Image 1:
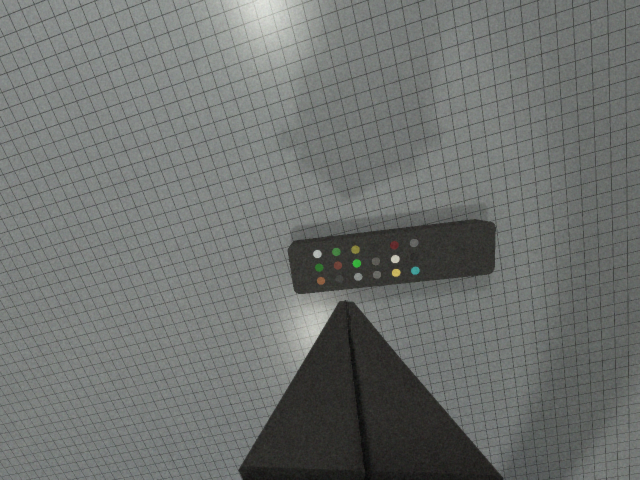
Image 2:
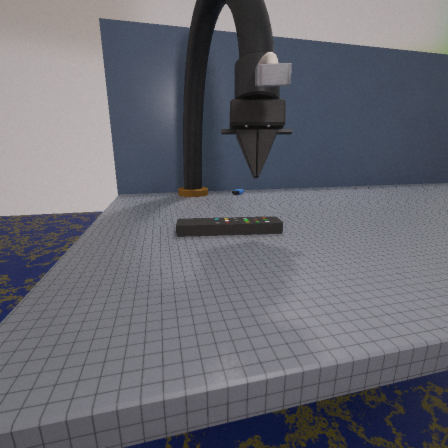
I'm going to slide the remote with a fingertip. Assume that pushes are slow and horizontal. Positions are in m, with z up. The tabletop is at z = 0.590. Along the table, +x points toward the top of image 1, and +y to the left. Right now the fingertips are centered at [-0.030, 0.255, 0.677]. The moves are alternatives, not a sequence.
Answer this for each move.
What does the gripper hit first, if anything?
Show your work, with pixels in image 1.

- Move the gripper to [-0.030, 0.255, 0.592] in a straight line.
Path of the gripper's tip: [345, 310] to [338, 263]
Height above the table: 0.087 m to 0.002 m
After 0.067 m, a finger hits the remote at [339, 277].
Answer: The remote

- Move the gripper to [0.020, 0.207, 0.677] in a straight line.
Path of the gripper's tip: [345, 310] to [444, 218]
Height above the table: 0.087 m to 0.087 m
Nothing is in the way.
Answer: Nothing
